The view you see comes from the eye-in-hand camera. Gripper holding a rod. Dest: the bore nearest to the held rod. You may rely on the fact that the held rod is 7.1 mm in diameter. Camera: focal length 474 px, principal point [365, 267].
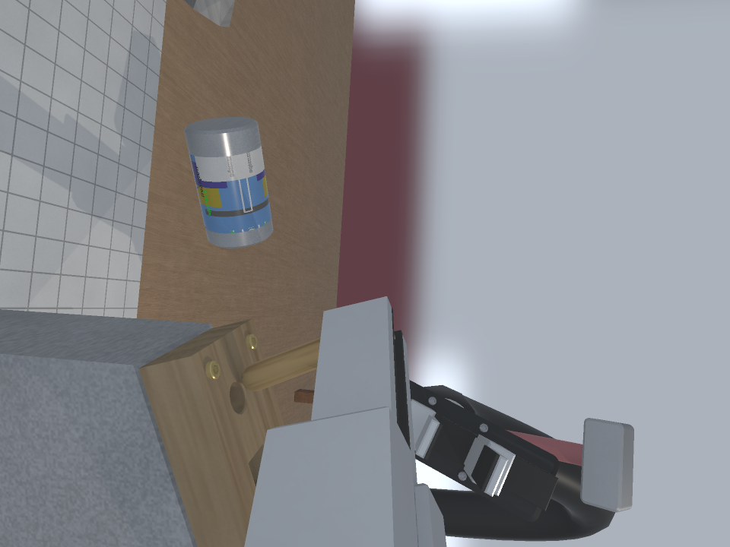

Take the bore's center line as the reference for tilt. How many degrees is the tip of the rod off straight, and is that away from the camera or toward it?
5°, toward the camera
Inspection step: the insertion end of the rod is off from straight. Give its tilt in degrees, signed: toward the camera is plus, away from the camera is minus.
5°
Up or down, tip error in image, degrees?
Down 8°
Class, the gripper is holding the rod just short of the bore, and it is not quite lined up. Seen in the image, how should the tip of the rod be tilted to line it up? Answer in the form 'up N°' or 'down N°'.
up 8°
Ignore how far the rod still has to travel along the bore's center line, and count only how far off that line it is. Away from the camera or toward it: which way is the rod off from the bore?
away
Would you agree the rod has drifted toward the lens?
No
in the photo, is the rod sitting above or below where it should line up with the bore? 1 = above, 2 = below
1
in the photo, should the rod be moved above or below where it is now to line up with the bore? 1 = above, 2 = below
2
